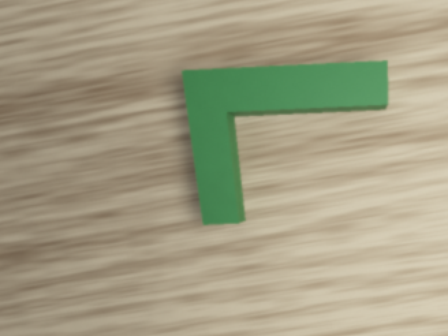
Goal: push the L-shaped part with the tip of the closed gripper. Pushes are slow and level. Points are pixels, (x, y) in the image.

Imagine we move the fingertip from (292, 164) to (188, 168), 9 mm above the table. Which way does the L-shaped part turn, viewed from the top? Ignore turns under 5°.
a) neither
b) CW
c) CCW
b
